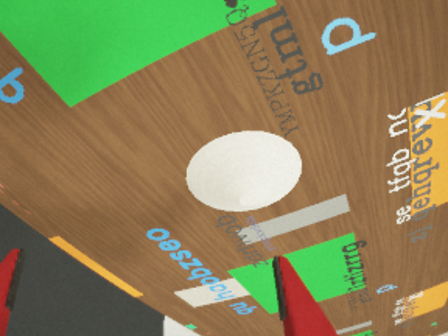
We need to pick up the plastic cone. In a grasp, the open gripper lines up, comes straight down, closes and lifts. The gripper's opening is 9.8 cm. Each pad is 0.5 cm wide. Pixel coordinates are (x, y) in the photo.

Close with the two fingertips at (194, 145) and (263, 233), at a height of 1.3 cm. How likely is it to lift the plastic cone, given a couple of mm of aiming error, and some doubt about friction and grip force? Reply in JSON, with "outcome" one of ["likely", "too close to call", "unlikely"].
{"outcome": "unlikely"}
